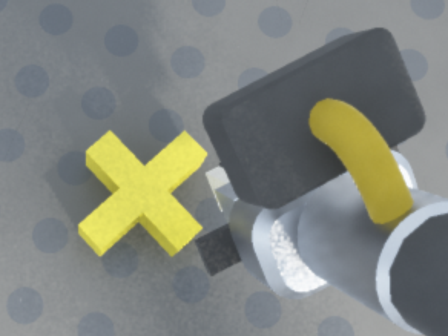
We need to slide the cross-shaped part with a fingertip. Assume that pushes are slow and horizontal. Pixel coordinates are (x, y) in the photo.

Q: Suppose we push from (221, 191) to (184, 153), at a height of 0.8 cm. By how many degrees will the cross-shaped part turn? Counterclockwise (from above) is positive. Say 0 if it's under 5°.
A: 18
